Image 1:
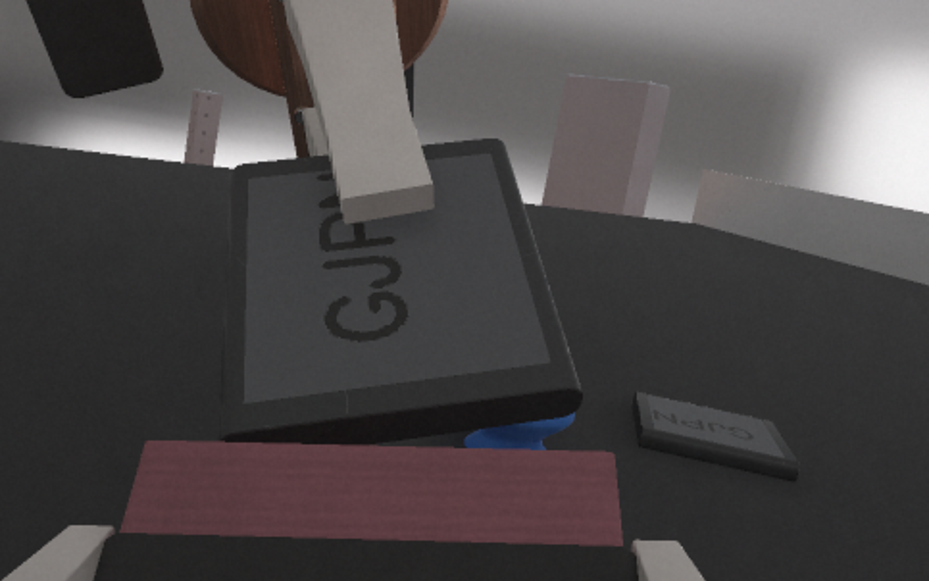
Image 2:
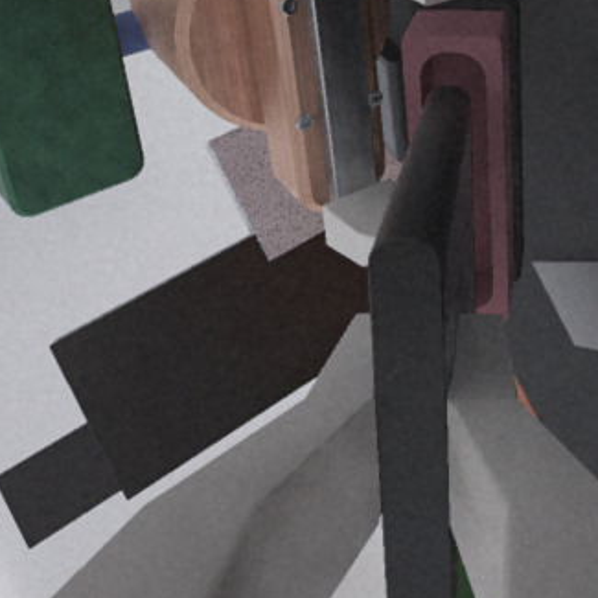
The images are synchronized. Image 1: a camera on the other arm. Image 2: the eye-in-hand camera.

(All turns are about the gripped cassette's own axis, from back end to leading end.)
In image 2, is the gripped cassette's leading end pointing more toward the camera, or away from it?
Away
